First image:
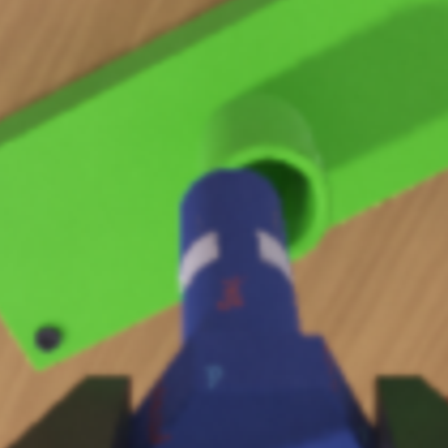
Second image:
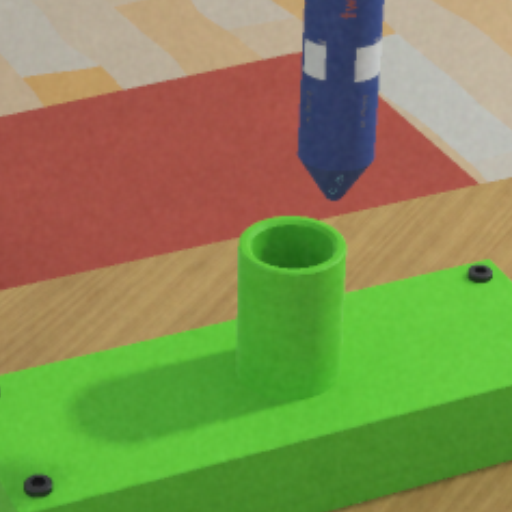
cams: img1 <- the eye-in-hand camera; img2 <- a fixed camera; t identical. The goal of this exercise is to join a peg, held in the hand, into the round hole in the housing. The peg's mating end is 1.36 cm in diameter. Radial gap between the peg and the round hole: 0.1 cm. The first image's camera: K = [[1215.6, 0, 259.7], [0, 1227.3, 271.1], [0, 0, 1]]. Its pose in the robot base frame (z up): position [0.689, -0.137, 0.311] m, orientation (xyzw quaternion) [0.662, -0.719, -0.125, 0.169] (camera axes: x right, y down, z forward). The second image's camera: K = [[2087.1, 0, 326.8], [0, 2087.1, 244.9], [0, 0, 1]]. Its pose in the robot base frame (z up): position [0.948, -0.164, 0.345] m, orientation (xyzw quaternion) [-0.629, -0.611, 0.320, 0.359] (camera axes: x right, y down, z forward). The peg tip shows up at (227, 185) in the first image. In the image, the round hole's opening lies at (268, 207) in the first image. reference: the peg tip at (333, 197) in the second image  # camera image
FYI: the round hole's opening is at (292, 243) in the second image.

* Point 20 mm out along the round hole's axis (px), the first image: (280, 259)
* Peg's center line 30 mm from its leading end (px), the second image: (342, 39)
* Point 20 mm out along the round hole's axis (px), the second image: (295, 150)
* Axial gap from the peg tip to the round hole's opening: 16.2 mm
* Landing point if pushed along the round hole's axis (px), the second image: (330, 273)
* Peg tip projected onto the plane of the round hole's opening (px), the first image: (221, 149)
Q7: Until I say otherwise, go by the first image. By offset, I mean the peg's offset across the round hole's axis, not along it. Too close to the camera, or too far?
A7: Too close.
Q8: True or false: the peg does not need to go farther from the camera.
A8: False
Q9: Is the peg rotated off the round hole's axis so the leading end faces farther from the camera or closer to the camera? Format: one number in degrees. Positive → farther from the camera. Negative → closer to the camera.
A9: -6.5
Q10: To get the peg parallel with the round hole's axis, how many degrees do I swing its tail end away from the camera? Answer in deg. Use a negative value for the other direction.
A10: -6.5
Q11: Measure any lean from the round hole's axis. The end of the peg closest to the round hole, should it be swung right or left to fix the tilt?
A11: It should be swung left.
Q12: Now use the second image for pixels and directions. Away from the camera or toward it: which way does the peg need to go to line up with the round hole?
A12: away
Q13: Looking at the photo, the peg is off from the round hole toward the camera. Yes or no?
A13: Yes
